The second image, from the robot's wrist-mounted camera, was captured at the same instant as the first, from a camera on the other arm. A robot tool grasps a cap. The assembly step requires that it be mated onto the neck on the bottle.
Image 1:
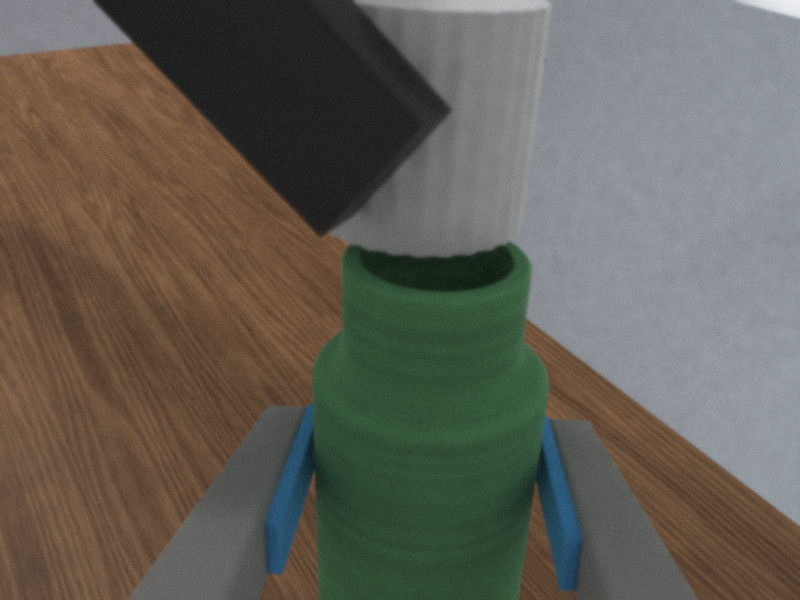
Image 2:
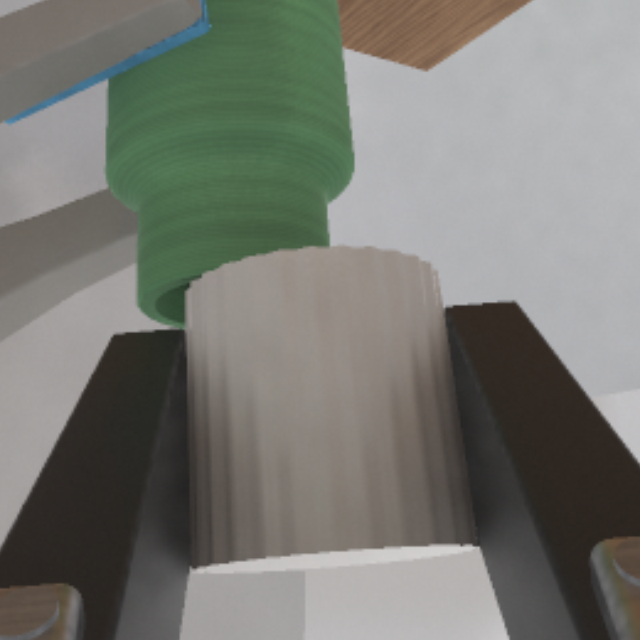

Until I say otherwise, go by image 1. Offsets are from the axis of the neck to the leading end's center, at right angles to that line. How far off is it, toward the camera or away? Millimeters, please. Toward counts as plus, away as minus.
-11.8 mm

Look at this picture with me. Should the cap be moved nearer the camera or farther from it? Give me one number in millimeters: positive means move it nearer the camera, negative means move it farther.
+11.8 mm

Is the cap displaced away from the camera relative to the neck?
Yes

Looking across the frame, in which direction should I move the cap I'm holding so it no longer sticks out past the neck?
To the right.

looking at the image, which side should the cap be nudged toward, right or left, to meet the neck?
right
